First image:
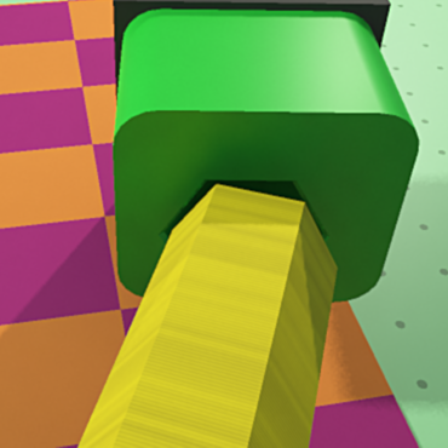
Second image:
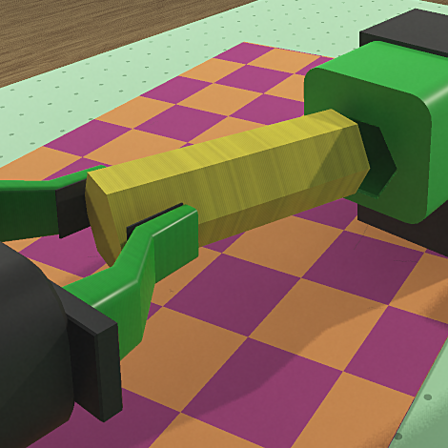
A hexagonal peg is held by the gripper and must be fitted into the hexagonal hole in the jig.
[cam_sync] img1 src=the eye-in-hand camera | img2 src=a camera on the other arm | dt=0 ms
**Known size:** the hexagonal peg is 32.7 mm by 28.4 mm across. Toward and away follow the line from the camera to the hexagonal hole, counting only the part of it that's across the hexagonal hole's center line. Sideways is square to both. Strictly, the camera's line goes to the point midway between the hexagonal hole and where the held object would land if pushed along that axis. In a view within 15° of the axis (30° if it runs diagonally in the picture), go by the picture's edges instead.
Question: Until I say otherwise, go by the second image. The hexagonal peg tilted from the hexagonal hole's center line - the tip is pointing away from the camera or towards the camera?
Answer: Towards
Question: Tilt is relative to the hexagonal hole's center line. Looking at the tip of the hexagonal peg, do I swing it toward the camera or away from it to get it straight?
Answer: Away
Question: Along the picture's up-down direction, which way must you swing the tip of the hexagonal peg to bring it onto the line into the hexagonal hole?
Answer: Upward
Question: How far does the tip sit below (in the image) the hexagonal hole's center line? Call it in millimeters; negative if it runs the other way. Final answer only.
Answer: -5.0
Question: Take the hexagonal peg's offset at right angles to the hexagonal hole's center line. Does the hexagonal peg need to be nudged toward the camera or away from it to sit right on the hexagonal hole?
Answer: Away from it
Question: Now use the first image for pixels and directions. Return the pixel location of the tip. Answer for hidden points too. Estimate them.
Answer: (252, 248)
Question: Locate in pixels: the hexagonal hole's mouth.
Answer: (244, 236)
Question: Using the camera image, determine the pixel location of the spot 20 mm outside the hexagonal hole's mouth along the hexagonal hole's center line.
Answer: (252, 310)
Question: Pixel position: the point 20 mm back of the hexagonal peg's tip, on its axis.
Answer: (229, 325)
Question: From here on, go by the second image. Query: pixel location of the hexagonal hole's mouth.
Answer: (358, 156)
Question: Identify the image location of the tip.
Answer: (343, 151)
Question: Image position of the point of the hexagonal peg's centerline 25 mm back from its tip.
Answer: (285, 168)
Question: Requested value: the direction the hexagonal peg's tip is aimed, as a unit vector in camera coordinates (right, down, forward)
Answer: [0.79, -0.21, 0.57]
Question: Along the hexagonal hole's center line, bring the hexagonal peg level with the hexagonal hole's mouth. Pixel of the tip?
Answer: (359, 141)
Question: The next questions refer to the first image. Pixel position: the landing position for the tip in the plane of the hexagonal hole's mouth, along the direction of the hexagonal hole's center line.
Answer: (248, 212)
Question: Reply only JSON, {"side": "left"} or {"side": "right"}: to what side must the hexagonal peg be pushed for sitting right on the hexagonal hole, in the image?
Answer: {"side": "left"}
